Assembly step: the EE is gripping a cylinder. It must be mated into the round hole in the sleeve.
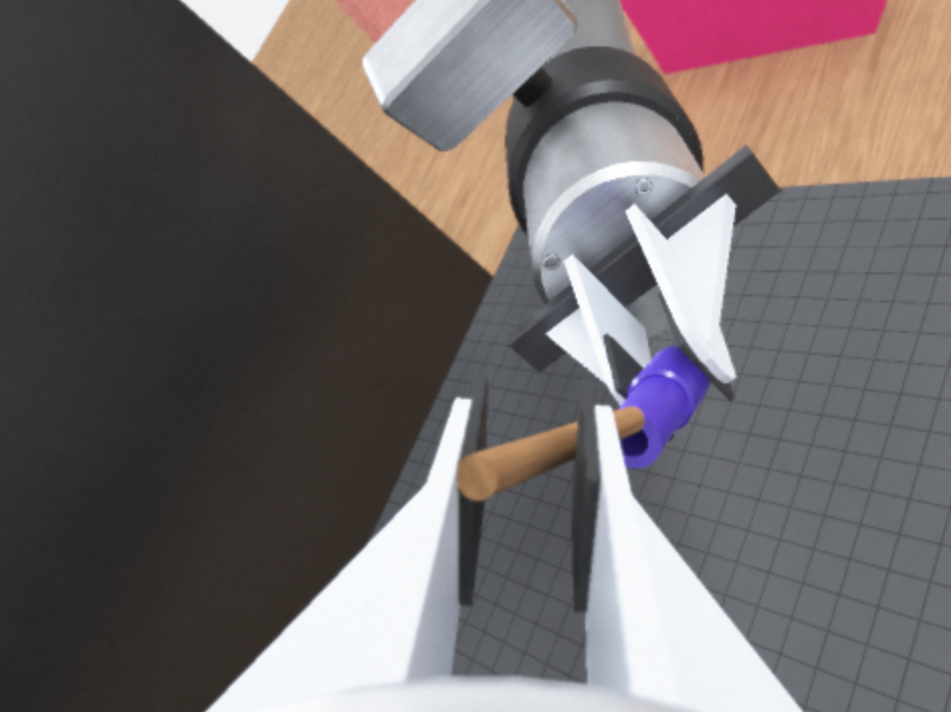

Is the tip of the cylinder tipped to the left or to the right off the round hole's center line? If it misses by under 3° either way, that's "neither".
neither
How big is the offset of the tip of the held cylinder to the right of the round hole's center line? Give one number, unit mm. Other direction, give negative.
0.1
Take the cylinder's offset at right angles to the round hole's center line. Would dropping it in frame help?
Yes
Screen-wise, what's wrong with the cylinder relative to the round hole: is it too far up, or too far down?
It's too far up on the screen.
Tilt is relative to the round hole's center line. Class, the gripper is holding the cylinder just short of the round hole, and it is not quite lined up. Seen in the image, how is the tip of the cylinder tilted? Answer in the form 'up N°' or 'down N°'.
down 17°
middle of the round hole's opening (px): x=631, y=440
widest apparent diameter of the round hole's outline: 36 px
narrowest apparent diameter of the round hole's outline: 31 px
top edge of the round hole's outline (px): x=632, y=424
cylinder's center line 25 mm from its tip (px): x=593, y=433
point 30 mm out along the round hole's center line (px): x=577, y=512
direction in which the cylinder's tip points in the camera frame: [0.39, -0.06, 0.92]
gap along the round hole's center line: 0.9 mm
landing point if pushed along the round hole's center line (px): x=633, y=417
